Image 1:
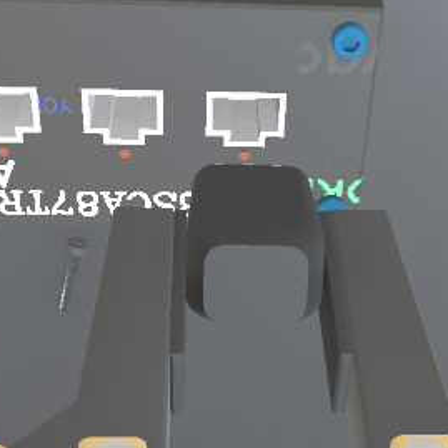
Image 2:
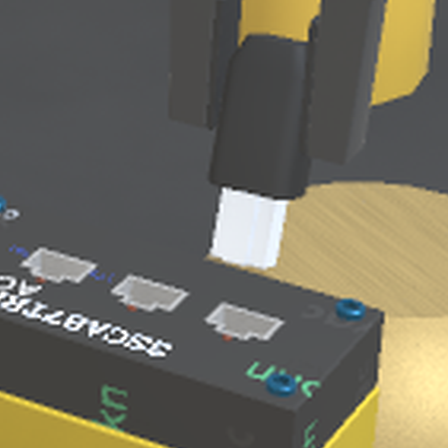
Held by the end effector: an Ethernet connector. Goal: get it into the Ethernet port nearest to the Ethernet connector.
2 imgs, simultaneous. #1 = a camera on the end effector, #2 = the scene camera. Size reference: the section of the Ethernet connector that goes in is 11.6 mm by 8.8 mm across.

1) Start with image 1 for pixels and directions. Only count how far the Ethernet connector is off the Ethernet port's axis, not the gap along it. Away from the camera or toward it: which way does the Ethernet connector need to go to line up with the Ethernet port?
toward

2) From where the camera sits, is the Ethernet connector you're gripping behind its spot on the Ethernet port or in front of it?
Behind

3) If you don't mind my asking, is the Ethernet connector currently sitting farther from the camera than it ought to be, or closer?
farther

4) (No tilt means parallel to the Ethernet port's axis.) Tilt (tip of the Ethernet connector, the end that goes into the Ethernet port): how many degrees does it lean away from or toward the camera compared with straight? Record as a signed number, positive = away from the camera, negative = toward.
19°
